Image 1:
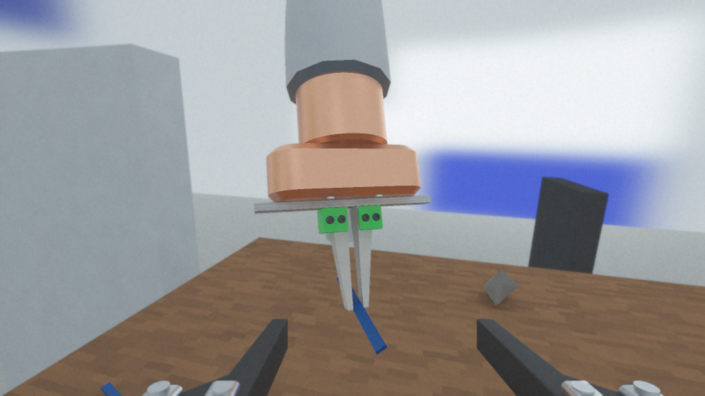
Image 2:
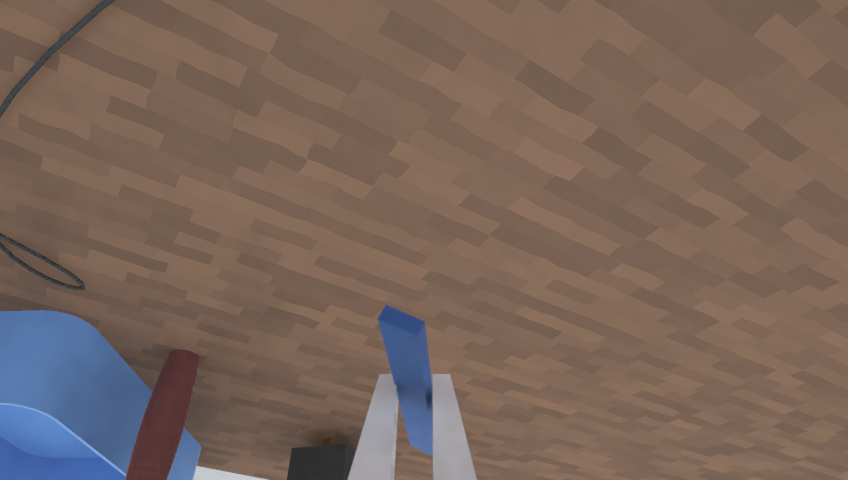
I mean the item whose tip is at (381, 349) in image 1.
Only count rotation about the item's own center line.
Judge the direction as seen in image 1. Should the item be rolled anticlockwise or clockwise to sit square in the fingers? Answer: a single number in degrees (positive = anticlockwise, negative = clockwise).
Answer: -27
